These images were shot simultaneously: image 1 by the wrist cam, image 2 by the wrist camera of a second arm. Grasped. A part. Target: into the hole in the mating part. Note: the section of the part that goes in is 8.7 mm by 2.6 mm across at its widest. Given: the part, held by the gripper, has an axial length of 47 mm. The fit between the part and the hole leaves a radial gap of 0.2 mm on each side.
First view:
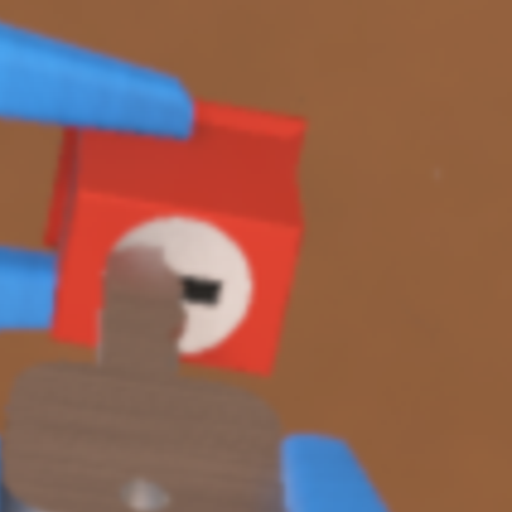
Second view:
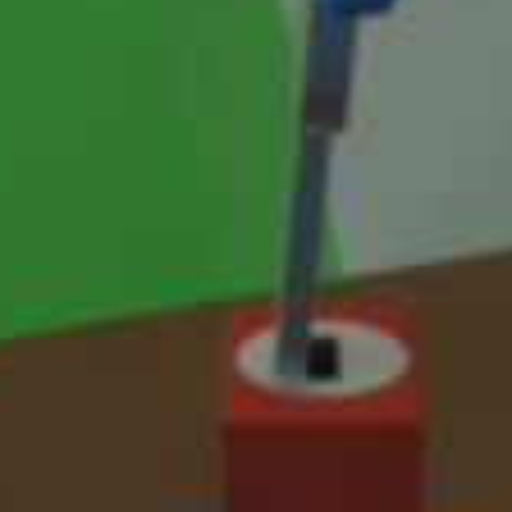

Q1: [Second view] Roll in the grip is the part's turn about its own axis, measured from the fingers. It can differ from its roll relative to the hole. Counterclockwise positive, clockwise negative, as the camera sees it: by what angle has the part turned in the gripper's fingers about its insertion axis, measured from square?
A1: -8°
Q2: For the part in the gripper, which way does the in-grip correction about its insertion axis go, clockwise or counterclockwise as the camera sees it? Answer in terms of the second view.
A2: counterclockwise
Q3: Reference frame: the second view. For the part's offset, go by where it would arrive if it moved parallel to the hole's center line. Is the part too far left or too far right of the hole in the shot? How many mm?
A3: Left, 3 mm
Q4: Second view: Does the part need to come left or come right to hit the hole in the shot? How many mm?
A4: Right, 3 mm
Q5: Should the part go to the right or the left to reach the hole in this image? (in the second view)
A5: The right
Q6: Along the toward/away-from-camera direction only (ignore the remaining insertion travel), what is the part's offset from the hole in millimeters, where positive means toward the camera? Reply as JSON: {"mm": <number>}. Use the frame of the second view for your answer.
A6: {"mm": 3}
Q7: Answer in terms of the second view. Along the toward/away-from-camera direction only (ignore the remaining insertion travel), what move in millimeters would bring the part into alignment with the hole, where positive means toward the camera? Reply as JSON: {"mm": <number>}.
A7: {"mm": -3}
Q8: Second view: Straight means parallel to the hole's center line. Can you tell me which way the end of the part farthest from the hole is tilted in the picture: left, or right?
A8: Right
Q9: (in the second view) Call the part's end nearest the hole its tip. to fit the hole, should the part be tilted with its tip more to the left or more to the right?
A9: right
